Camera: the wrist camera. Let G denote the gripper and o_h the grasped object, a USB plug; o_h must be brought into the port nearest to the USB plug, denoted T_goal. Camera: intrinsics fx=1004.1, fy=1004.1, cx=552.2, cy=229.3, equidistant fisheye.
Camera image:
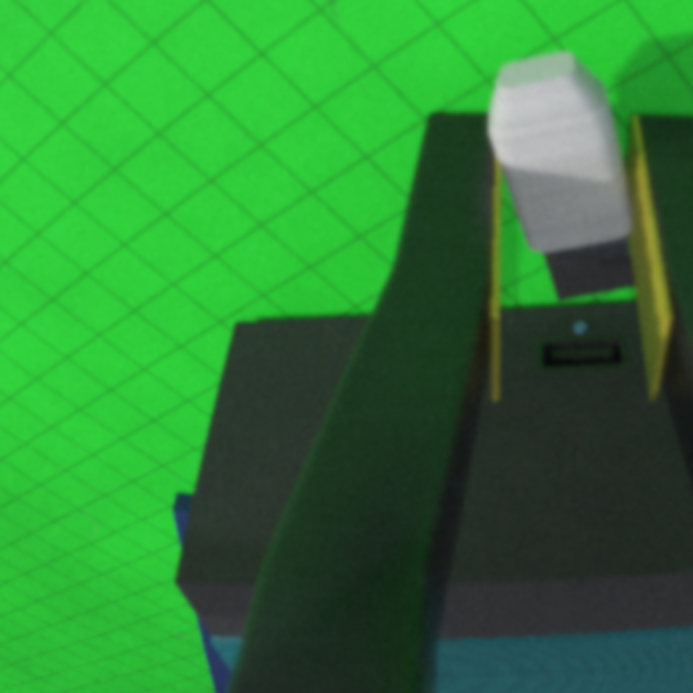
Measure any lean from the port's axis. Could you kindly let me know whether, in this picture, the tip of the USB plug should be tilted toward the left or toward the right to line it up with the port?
The tip should be tilted toward the left.
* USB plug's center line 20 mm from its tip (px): (568, 181)
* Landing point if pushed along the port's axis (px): (598, 356)
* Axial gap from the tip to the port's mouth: 16.1 mm
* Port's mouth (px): (582, 353)
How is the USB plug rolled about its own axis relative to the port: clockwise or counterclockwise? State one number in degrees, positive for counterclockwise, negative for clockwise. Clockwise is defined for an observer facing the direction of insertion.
0
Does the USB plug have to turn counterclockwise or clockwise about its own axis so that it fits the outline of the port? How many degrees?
0 deg
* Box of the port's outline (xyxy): [541, 338, 623, 368]
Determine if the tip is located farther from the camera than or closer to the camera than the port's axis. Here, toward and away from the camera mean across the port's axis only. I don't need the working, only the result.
Closer
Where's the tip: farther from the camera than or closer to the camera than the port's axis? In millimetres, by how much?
0.8 mm closer
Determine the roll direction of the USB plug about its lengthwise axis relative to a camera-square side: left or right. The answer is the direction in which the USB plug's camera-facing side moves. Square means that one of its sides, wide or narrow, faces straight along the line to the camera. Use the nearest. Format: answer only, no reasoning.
Left
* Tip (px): (597, 284)
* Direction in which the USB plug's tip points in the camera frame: [0.22, 0.72, 0.66]
